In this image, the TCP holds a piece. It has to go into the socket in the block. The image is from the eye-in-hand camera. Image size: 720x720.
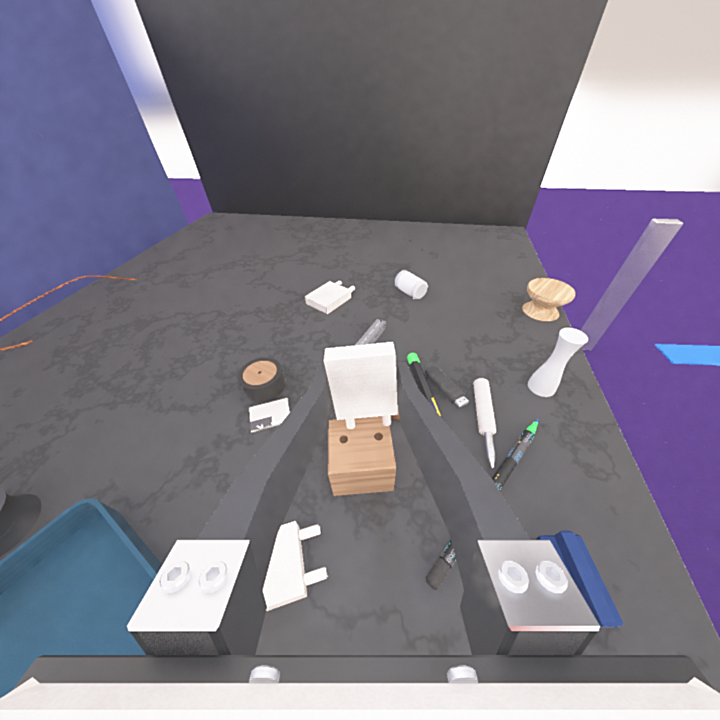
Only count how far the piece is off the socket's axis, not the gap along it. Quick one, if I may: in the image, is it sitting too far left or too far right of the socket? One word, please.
right
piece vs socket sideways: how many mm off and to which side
5.3 mm, right
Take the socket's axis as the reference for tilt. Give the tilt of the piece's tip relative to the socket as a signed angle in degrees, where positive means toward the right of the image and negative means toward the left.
+4°
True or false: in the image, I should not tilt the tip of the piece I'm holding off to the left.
False
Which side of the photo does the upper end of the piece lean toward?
The left.
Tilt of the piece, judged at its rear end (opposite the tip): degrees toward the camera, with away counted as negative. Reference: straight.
-9°
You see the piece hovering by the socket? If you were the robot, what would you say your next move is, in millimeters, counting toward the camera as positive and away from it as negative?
+3.9 mm
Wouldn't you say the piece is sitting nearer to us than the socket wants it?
No
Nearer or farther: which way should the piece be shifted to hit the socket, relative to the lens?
Nearer
